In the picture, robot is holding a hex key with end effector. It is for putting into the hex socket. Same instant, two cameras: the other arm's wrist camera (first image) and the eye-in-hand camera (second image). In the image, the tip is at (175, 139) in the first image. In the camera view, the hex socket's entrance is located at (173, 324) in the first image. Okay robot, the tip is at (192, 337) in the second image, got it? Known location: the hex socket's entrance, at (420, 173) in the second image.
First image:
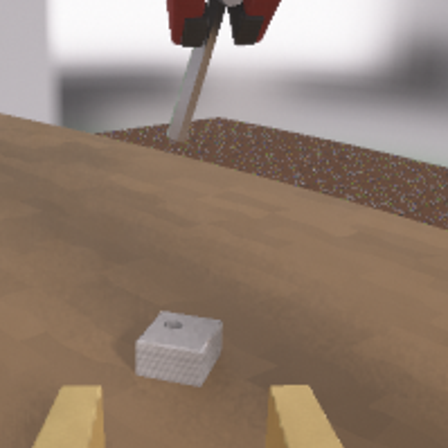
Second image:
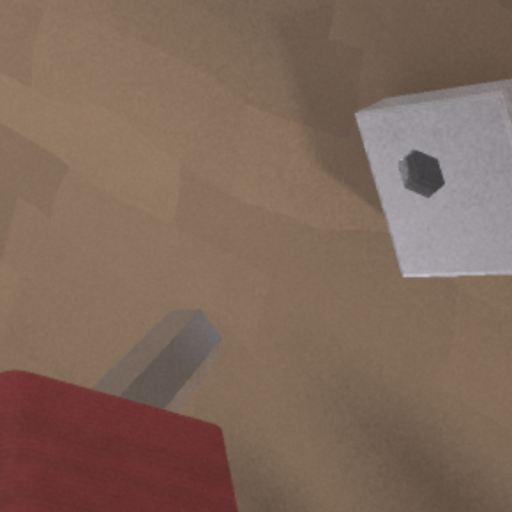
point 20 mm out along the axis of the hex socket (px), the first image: (174, 278)
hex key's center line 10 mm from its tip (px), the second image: (165, 368)
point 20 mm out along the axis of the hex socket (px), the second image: (374, 204)
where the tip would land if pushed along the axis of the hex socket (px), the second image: (422, 180)

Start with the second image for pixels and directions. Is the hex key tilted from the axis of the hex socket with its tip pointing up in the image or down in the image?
down
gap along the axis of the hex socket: 74.8 mm

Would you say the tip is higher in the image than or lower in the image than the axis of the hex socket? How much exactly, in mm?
1.2 mm lower
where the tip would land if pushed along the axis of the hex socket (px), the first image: (172, 326)

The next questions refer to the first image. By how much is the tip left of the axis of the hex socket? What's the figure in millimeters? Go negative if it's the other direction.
0.4

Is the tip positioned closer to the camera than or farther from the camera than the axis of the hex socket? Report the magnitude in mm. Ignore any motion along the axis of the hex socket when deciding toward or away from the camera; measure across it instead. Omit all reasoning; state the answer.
1.2 mm closer
